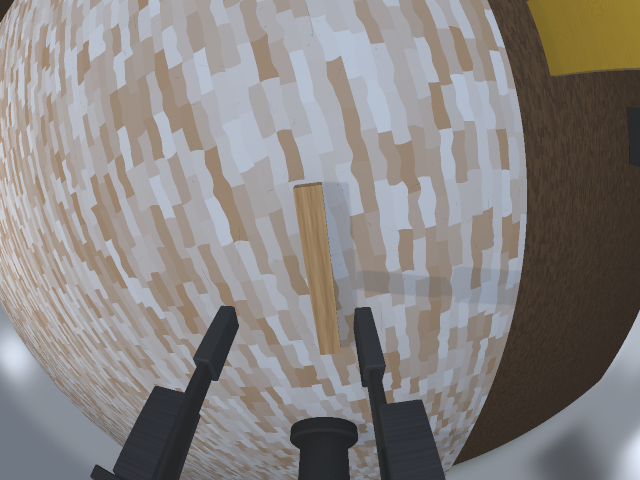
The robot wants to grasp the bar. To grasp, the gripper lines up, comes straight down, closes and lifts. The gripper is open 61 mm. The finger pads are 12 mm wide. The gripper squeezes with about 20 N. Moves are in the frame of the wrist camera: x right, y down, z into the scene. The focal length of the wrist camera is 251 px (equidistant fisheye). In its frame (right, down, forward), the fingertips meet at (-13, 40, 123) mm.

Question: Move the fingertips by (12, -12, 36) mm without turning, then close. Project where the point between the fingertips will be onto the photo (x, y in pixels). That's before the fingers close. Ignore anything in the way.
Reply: (317, 284)

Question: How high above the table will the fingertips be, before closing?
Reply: 20 mm

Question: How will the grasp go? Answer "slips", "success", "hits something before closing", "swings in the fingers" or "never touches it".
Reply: never touches it

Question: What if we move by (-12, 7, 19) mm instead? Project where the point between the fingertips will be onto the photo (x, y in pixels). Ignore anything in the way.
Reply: (277, 319)

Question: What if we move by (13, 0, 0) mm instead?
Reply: (319, 319)

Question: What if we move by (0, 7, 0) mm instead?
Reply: (294, 331)

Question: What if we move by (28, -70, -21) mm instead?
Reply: (355, 170)

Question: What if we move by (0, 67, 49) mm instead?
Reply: (302, 379)

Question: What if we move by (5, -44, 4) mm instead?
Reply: (303, 231)

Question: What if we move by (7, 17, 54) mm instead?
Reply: (311, 318)
